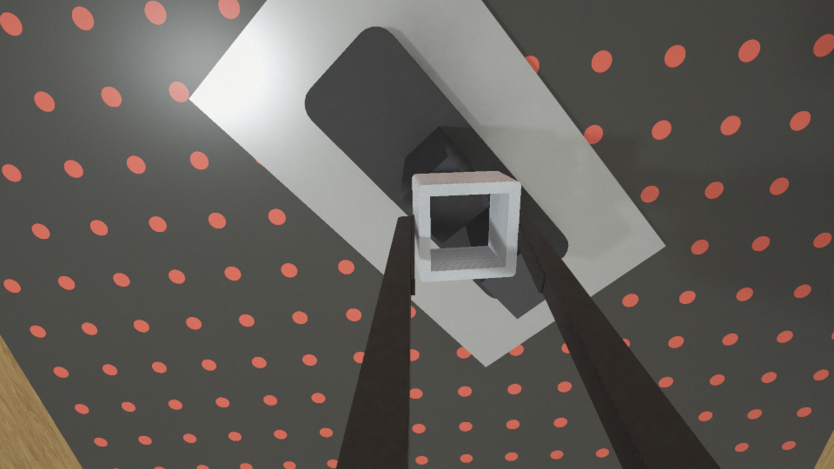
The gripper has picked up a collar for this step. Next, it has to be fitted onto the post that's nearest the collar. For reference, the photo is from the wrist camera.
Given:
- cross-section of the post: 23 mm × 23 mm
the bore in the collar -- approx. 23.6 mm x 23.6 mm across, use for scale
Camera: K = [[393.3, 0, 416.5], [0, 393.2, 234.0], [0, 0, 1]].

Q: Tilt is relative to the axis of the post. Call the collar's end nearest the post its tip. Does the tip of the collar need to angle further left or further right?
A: Further right

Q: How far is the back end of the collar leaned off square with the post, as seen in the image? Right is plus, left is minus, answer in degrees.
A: 7°

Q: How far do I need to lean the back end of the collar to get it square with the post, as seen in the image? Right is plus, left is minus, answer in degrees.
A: -7°

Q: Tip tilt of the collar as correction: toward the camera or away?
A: As correction, the tip should be tilted 5° toward the camera.

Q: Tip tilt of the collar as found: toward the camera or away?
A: As found, the tip is tilted 5° away from the camera.

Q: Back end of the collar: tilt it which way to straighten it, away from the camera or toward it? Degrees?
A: Away from the camera, 5°

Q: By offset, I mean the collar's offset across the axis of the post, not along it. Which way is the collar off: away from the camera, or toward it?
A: away

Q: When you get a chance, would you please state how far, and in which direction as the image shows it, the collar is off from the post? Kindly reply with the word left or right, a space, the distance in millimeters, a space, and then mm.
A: right 3.0 mm

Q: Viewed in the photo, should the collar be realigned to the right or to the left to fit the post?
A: Left

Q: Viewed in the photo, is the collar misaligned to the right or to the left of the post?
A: Right
